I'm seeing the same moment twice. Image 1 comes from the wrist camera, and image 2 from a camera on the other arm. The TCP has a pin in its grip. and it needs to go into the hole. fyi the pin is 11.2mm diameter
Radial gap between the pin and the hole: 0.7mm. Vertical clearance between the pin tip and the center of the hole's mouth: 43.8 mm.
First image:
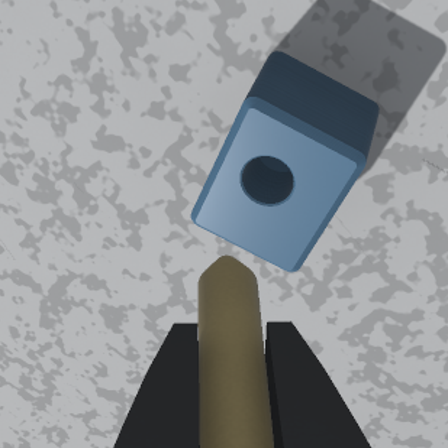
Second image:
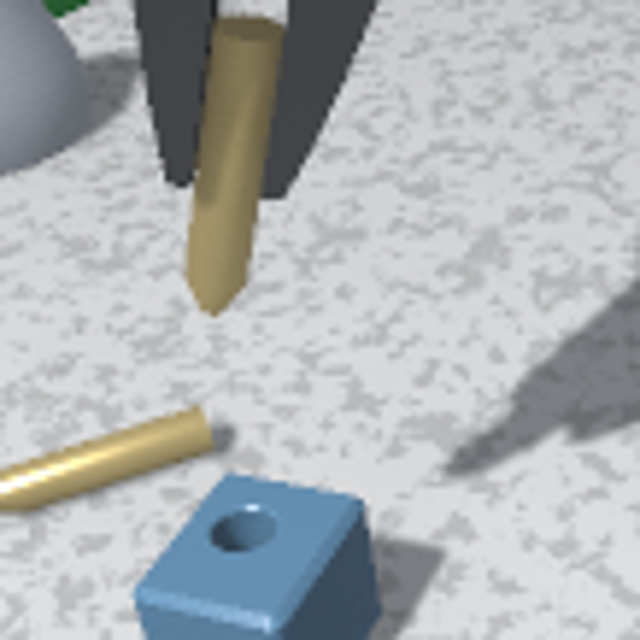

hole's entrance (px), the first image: [267, 181]
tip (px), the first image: [226, 265]
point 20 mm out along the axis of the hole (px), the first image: [248, 226]
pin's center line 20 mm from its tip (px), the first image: [230, 332]
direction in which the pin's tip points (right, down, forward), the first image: [-0.02, -0.69, 0.72]
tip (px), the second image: [211, 308]
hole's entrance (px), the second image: [243, 528]
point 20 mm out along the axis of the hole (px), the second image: [225, 441]
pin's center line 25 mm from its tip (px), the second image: [228, 181]
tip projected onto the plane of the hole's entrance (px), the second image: [252, 507]
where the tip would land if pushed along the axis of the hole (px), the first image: [273, 158]

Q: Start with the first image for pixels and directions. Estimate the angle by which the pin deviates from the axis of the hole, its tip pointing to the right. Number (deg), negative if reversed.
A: -15

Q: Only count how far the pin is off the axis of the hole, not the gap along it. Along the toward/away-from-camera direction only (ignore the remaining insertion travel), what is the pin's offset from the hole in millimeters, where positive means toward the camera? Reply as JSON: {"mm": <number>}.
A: {"mm": 6}

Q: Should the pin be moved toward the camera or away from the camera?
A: away from the camera

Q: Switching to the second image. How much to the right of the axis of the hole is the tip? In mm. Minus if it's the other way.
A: 2

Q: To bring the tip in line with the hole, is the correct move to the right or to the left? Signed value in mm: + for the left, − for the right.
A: 2
